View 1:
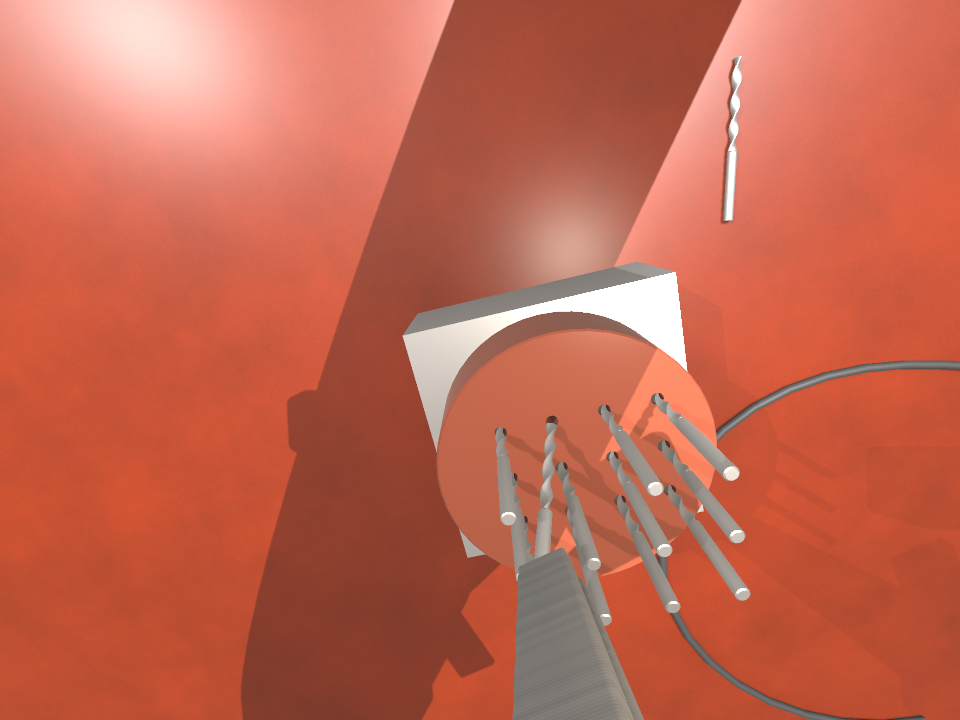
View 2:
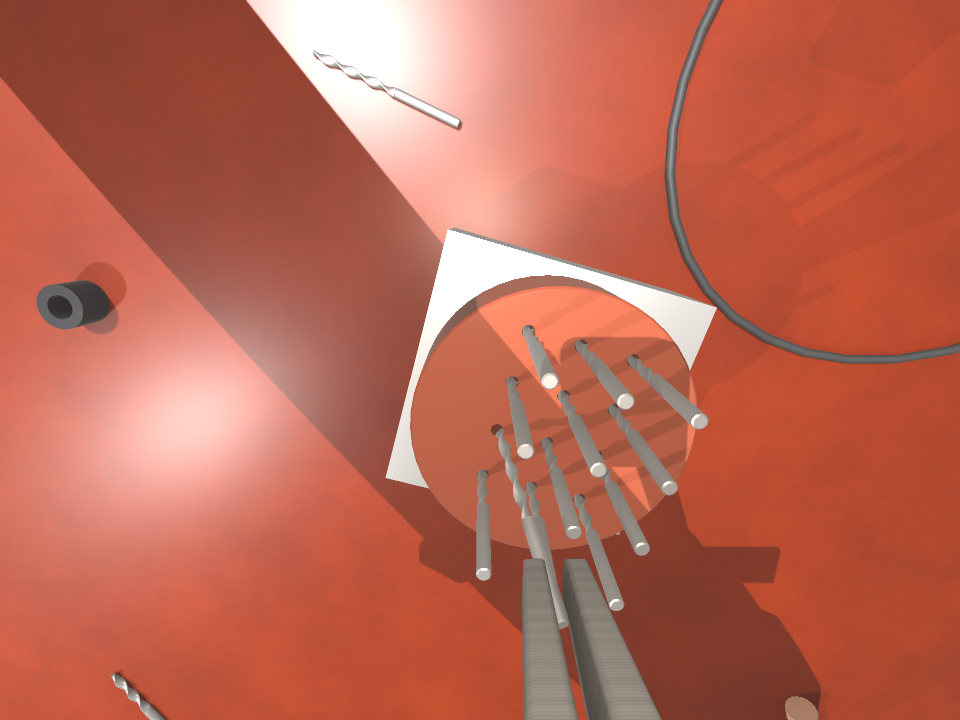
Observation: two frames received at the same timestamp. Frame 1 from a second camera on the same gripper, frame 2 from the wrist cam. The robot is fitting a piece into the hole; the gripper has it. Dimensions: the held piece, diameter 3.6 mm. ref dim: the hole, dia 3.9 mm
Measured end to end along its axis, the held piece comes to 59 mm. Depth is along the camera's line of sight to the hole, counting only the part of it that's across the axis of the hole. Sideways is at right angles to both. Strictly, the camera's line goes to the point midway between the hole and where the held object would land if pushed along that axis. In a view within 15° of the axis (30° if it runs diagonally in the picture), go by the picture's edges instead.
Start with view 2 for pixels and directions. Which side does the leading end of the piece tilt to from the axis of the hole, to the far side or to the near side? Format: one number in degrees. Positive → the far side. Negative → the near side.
-19

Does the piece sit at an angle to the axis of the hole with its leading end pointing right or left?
left

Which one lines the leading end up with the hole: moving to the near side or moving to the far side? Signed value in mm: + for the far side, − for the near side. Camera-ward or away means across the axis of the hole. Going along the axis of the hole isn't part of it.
-1

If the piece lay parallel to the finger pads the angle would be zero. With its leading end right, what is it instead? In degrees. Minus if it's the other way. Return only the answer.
-11
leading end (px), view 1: (551, 425)
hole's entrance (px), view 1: (552, 421)
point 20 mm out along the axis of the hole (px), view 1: (562, 452)
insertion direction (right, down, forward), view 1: [0.00, -0.29, 0.96]
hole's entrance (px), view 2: (497, 429)
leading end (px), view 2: (499, 432)
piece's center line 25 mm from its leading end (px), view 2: (520, 495)
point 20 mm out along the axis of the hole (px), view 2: (499, 461)
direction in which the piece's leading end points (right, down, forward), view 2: [-0.19, -0.56, 0.81]
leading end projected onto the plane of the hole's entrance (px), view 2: (499, 431)
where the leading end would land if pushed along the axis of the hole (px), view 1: (551, 424)

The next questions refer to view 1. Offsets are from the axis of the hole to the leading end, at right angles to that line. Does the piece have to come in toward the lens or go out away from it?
in

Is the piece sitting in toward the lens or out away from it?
out
